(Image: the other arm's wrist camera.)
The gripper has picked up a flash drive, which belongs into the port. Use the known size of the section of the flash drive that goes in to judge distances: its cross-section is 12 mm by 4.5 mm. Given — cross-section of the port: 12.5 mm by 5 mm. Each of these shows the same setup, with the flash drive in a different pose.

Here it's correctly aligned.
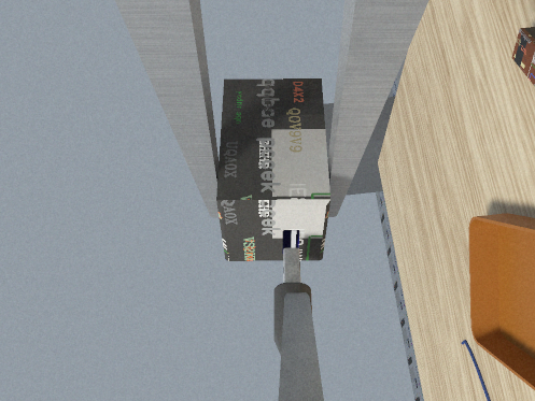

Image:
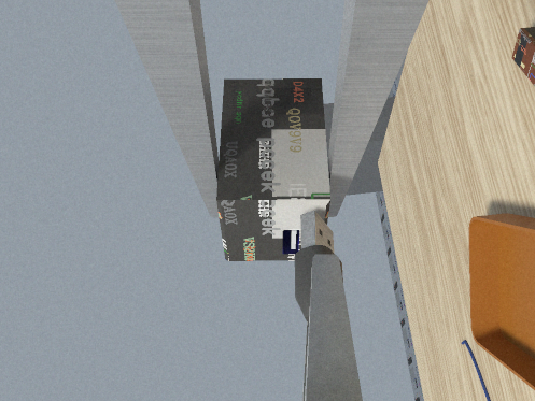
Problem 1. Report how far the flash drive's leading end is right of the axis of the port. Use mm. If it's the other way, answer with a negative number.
7.9
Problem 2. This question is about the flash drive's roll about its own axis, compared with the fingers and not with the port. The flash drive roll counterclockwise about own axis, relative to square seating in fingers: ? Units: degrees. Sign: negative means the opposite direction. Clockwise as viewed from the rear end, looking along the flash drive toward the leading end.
30
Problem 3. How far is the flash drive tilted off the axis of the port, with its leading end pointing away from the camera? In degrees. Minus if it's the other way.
-1
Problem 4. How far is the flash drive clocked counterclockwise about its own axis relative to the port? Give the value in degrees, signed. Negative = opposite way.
30
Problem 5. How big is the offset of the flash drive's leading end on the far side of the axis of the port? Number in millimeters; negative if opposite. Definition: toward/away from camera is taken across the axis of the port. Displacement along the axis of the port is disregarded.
-10.2
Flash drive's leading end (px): (317, 223)
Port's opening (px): (290, 242)
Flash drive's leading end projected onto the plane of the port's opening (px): (316, 220)
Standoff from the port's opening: 1.1 mm

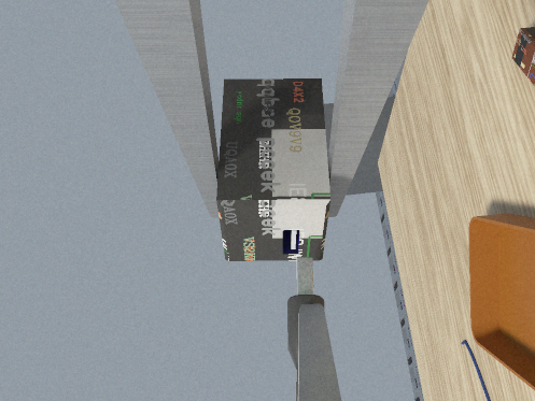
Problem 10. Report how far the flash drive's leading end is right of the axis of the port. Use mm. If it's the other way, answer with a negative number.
3.8
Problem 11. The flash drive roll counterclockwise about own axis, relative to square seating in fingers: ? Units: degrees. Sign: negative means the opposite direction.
2
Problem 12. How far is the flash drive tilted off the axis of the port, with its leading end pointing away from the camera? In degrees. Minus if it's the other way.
-6
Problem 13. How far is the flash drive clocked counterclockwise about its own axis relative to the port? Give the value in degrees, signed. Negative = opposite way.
2
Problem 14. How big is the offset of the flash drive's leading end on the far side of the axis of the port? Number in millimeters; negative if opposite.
1.8
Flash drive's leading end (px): (304, 266)
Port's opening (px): (290, 242)
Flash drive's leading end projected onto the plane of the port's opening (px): (303, 245)
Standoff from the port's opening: 7.5 mm

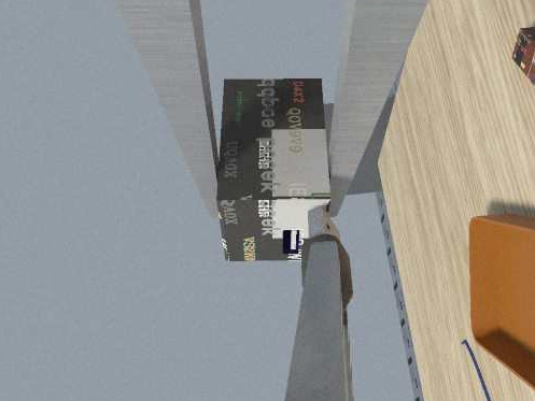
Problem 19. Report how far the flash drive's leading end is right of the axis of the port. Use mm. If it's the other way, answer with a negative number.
9.9
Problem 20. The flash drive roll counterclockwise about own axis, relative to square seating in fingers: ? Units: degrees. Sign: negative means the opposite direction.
18
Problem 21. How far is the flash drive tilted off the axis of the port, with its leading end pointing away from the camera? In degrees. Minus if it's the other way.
11
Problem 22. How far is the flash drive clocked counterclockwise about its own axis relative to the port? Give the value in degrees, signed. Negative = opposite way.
29
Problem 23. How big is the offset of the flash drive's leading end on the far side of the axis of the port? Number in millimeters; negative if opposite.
-11.4
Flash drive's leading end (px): (324, 222)
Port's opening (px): (290, 242)
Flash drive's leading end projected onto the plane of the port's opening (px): (323, 217)
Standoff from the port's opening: 1.7 mm

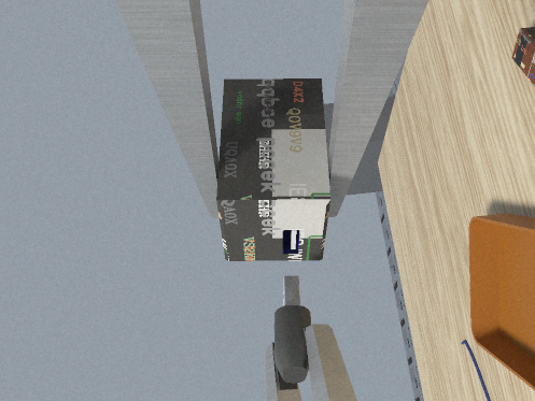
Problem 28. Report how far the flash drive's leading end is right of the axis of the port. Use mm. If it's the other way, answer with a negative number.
-0.4
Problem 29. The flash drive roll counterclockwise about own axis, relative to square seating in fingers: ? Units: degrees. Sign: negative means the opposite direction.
33
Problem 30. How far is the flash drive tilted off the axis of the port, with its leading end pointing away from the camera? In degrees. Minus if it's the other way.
10
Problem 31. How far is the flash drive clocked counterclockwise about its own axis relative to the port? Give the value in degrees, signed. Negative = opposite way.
-1
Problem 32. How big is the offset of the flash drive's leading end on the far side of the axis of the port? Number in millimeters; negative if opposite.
9.7
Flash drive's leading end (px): (290, 287)
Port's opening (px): (290, 242)
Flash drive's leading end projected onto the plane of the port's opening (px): (290, 260)
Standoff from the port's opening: 10.2 mm

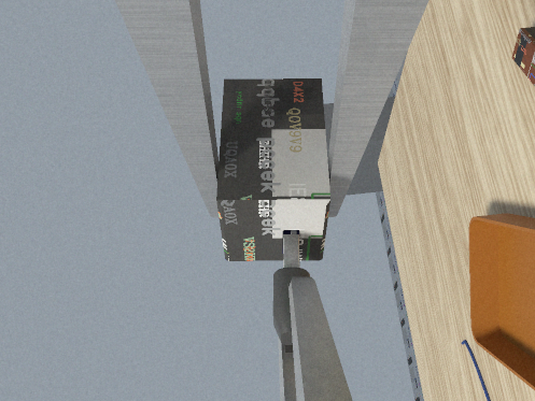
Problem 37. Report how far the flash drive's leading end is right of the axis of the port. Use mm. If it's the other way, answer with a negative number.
-0.1
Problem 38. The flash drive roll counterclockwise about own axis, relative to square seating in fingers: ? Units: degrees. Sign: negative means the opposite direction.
9
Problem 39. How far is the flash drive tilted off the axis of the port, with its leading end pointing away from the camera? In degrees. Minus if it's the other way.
0
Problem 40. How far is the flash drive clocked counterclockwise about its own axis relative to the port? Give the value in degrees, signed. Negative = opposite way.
0
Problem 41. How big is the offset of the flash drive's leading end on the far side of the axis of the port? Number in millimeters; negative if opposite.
0.2
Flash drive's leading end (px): (290, 245)
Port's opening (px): (290, 242)
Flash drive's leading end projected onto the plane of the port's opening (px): (290, 242)
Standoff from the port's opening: 0.9 mm

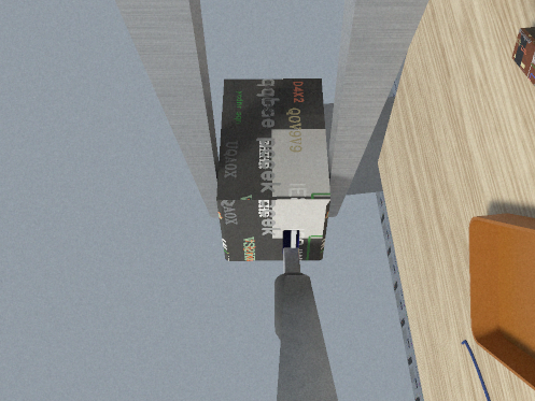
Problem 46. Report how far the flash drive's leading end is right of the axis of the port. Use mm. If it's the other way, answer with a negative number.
-0.1
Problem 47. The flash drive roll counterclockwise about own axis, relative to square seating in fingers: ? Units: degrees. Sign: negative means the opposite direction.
0
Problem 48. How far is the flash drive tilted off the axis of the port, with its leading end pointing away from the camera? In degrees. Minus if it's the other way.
16
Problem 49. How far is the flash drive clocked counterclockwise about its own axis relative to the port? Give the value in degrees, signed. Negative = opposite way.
0
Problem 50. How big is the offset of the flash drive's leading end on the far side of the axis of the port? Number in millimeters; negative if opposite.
4.4
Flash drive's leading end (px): (291, 262)
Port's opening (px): (290, 242)
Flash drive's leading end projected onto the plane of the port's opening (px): (290, 250)
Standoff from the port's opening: 4.4 mm

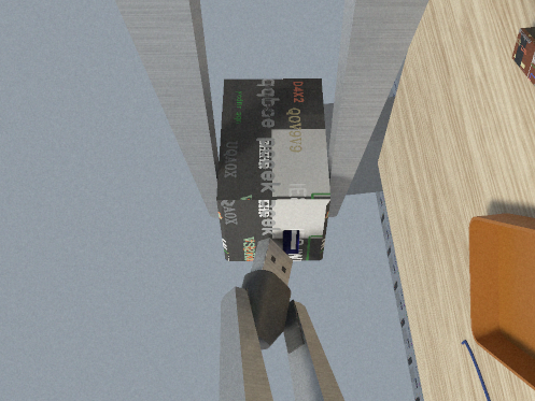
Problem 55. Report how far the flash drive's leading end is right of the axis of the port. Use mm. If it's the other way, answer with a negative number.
-4.4
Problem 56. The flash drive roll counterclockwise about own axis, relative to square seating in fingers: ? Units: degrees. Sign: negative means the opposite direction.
-13
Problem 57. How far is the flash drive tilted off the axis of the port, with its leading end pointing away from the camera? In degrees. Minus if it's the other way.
3
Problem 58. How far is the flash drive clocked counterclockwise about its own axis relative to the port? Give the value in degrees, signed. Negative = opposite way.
36
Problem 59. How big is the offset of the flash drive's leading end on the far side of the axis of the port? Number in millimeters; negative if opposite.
-1.2
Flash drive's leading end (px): (276, 250)
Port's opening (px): (290, 242)
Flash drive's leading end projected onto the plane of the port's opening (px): (276, 240)
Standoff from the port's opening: 3.8 mm
